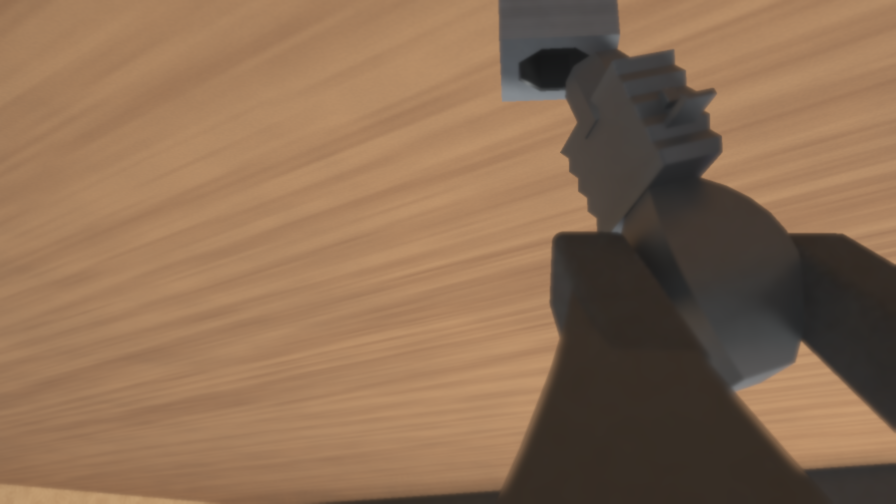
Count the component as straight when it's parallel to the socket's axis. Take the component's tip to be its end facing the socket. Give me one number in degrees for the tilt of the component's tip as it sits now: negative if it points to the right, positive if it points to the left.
+20°
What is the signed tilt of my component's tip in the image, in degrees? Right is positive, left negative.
-20°
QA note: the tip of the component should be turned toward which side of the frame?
Right
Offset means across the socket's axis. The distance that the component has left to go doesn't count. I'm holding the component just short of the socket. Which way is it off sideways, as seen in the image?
Right.
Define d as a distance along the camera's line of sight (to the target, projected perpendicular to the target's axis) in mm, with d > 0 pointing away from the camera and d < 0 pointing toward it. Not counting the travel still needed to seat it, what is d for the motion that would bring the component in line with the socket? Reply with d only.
2.0
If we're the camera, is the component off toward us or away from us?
toward us
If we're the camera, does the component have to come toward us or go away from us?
away from us
